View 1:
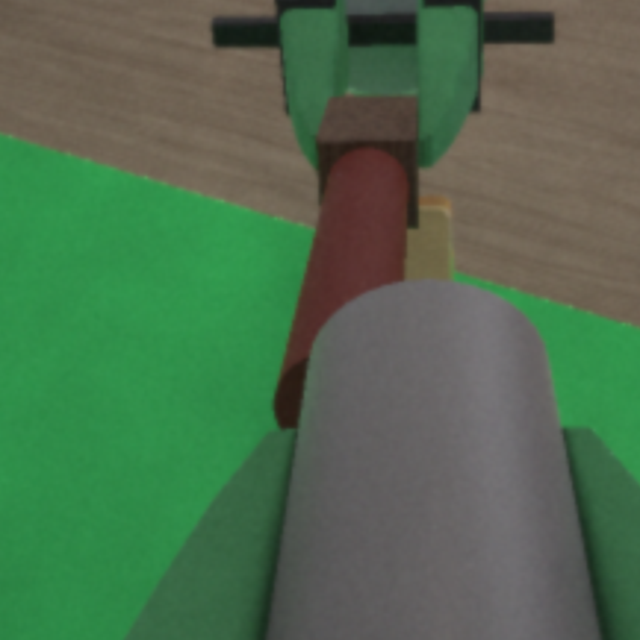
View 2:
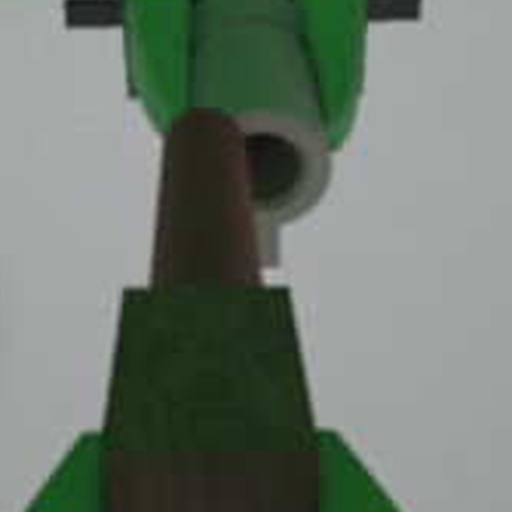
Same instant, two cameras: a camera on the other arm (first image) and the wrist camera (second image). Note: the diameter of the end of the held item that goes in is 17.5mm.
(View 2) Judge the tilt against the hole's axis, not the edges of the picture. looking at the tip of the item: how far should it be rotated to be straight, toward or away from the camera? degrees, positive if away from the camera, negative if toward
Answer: -10°
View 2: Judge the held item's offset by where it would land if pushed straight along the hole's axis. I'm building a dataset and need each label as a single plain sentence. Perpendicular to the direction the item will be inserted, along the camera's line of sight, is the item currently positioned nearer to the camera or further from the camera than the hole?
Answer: It is positioned nearer to the camera.
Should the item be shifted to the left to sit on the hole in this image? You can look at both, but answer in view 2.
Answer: No
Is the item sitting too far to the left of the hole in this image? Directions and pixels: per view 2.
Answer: Yes
